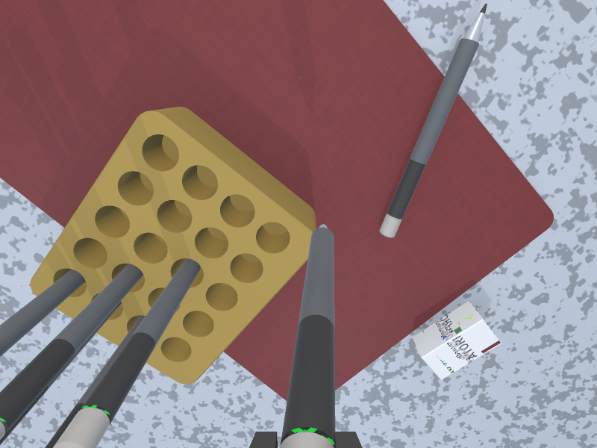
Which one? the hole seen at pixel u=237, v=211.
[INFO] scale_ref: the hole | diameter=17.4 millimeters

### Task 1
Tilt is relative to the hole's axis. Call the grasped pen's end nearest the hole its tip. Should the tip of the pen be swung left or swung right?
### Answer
It should be swung left.
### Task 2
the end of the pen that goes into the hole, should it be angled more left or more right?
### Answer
left
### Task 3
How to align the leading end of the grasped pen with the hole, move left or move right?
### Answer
left
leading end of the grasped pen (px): (323, 223)
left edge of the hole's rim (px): (220, 207)
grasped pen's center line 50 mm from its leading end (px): (320, 271)
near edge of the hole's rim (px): (240, 194)
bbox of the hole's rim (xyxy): [220, 194, 254, 227]
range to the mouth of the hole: 19.0 cm
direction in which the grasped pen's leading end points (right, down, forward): [0.07, -0.34, 0.94]
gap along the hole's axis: 10.2 mm
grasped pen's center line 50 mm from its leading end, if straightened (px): (329, 272)
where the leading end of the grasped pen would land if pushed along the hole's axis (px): (322, 216)
